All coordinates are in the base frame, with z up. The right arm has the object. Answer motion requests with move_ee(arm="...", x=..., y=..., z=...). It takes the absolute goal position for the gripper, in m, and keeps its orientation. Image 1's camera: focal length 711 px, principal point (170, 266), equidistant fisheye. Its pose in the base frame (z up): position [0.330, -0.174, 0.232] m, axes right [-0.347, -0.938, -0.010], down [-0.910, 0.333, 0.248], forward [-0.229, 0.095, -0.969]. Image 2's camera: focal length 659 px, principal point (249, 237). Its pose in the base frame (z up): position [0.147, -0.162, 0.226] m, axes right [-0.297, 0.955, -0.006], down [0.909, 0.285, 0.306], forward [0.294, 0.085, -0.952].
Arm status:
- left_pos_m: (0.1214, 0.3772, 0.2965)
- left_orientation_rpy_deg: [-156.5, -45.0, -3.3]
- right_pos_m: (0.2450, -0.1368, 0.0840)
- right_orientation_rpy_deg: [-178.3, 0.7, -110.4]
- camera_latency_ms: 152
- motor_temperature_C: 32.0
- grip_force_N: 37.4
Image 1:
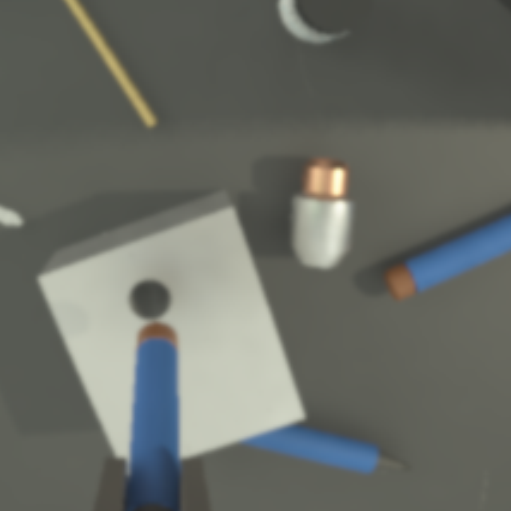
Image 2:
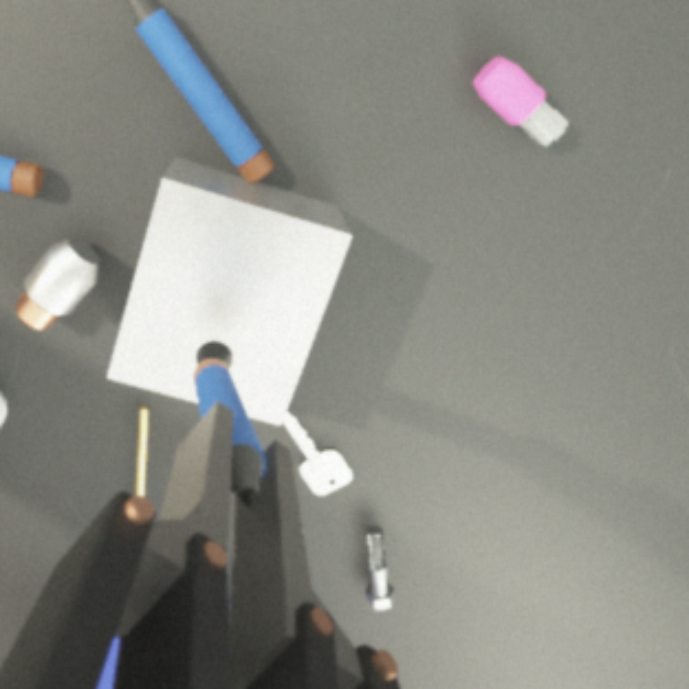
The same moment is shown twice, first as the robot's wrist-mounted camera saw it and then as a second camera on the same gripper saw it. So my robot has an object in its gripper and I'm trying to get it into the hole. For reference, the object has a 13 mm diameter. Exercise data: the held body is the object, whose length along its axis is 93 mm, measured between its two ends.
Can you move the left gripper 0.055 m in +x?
move_ee(arm="left", x=0.1764, y=0.3772, z=0.2965)
